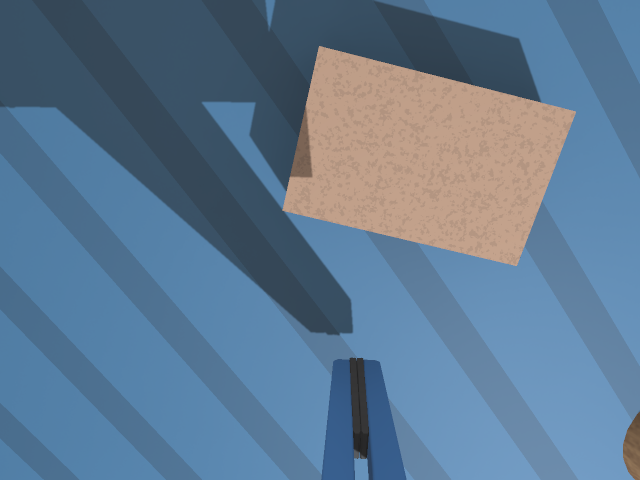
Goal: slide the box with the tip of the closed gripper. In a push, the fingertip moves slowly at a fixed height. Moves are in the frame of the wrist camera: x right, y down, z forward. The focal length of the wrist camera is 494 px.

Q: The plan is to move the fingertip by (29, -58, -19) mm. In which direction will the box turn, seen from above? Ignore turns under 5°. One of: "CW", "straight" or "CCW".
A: CCW

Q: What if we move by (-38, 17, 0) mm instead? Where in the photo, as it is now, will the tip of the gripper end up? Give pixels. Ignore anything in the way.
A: (239, 422)

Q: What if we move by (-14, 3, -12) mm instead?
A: (313, 391)
